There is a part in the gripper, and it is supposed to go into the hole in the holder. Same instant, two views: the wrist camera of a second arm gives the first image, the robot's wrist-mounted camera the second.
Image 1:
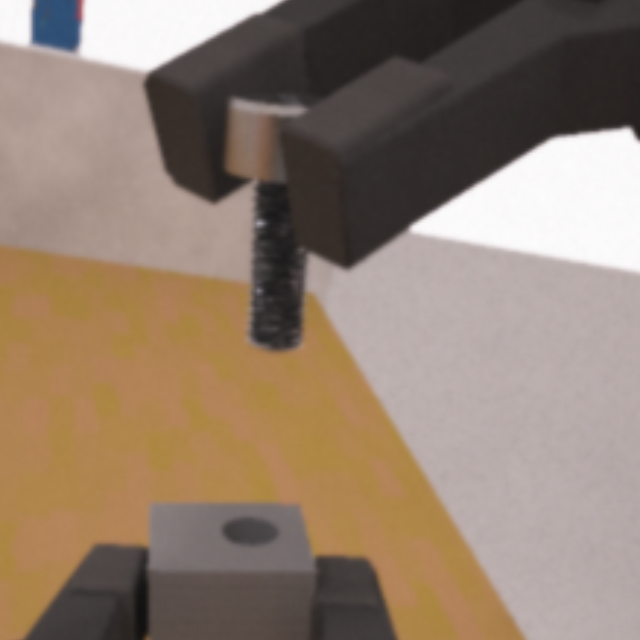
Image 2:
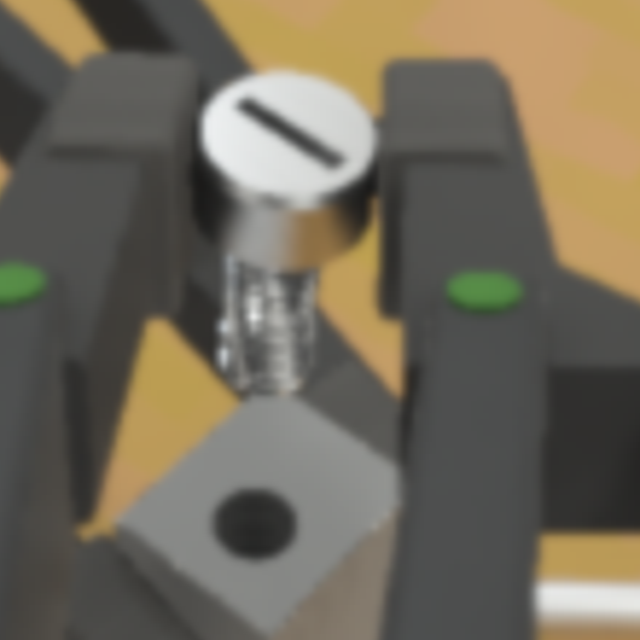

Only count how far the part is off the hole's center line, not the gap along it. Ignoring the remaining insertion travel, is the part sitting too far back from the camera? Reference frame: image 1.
Yes.
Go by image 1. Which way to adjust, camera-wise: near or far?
Near.
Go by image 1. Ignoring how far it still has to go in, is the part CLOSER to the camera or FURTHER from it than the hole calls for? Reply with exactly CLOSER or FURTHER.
FURTHER
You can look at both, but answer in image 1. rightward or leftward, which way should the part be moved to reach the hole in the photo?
leftward
